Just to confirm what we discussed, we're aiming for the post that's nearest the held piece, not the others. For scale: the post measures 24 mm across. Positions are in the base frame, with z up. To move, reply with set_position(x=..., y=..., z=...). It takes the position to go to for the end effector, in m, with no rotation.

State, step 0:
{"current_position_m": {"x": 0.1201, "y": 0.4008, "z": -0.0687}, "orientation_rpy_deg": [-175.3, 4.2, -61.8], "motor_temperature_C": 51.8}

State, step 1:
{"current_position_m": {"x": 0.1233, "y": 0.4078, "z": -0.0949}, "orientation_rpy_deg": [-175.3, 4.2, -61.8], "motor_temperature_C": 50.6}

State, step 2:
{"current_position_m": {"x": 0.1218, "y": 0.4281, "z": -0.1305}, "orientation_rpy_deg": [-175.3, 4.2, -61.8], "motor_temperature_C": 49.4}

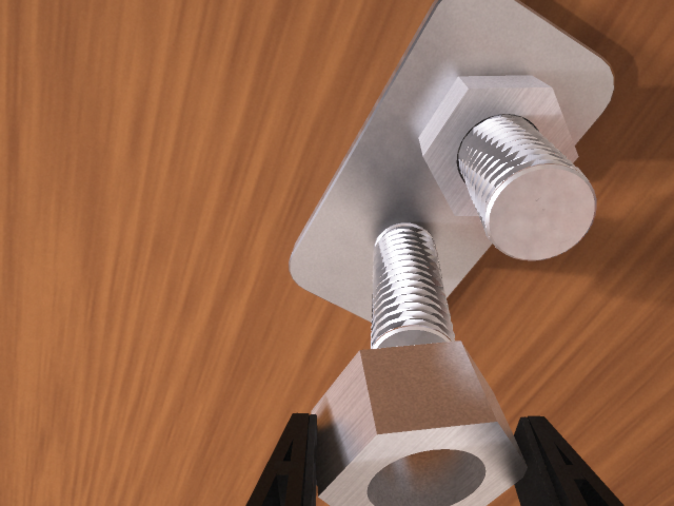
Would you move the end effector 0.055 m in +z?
set_position(x=0.1218, y=0.4281, z=-0.0755)
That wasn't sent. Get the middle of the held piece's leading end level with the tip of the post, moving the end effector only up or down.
set_position(x=0.1218, y=0.4281, z=-0.1450)
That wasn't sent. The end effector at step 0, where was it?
{"x": 0.1201, "y": 0.4008, "z": -0.0687}
